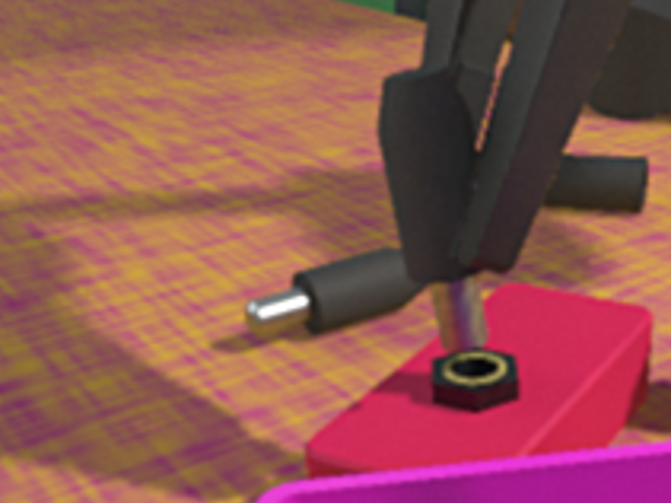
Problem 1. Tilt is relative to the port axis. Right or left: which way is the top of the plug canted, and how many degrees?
Left, 7.8 degrees
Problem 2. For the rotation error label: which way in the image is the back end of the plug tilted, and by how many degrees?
Left, 7.8°
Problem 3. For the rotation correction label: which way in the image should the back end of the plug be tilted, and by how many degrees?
Right, 7.8°
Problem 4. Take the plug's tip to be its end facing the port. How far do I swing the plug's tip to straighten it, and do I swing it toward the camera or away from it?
4.8°, away from the camera
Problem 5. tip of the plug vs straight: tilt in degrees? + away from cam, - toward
-4.8°
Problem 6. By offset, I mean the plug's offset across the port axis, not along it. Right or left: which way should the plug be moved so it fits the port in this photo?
right
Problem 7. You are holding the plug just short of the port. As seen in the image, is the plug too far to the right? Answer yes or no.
No
